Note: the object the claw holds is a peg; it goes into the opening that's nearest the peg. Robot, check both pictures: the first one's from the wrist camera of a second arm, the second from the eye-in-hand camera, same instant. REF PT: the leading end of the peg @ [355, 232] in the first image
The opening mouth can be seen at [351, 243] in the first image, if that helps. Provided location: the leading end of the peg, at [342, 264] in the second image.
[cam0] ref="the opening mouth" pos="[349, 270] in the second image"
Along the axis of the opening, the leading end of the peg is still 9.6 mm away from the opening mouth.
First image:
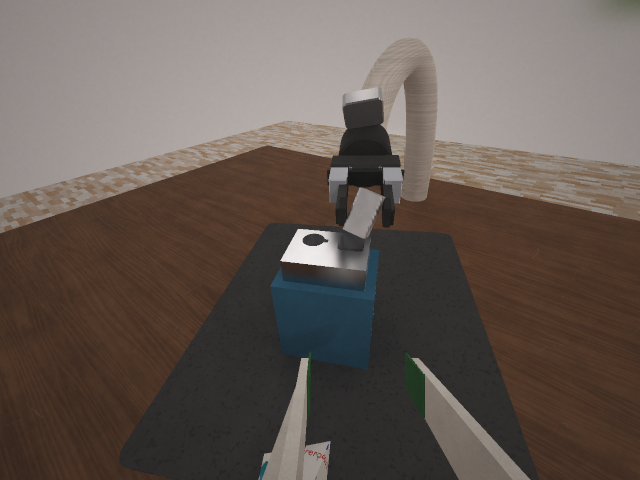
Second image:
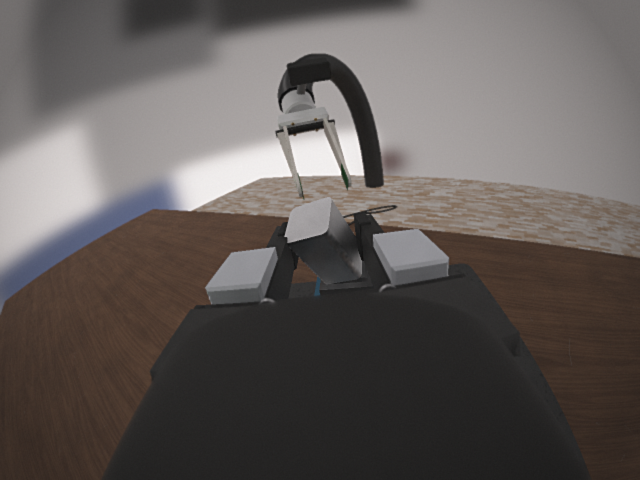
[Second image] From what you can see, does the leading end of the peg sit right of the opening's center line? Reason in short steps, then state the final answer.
Tip at [342, 264], opening at [349, 270]
Gap along the axis ≈ 9.6 mm
Pushed straight in, it lands at [344, 276]
Its miss has a component of 5.7 px left
Scale that way ≈ 1.56 px/mm
Offset = 5.7 / 1.56 = 3.7 mm
=> No
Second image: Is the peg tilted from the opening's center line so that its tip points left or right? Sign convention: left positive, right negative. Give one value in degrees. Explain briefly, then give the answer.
Tip at [342, 264]
30 mm back along its center line: [319, 234]
If it were straight, that would be at [337, 218]
The difference has a component of 18.6 px left
At about 1.84 px/mm, that's 18.6 / 1.84 = 10.1 mm
Its top leans asin(10.1 / 30) = 20° that way, so its tip points right
=> -20
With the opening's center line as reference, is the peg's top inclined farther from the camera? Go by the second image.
No
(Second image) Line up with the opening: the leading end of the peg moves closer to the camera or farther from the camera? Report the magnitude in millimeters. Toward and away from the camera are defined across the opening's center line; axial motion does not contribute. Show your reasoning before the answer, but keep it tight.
The second image: tip at [342, 264], opening at [349, 270]
The first image: tip at [355, 232], opening at [351, 243]
Let g be the gap along the axis, d the offset away from the second image's camera, and s the offset to the right in the second image
s ≈ -3.6 mm
In the second image it looks 4.5 mm out along the axis: 0.83 g + 0.56 d + 0.01 s = 4.5
In the first image it looks 11.1 mm out along the axis: 0.83 g - 0.56 d + 0.03 s = 11.1
Solving: g = 9.5 mm, d = -6.0 mm
=> 6.0 mm farther
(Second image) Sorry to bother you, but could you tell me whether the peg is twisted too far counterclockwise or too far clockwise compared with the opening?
Clockwise
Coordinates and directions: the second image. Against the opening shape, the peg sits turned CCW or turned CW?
CW
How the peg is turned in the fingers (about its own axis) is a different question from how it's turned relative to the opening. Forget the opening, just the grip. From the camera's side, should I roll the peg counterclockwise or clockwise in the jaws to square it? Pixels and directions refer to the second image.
counterclockwise
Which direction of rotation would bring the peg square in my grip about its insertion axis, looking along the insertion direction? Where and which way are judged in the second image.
Counterclockwise
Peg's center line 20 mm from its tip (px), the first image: [363, 214]
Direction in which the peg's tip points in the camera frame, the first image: [-0.36, 0.90, 0.26]
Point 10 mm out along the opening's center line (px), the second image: [348, 257]
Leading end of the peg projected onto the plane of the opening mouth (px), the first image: [355, 240]
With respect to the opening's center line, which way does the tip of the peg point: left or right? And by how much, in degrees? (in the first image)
21° left
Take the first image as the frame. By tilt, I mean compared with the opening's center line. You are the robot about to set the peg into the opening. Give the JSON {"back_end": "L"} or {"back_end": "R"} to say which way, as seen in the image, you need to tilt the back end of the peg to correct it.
{"back_end": "L"}
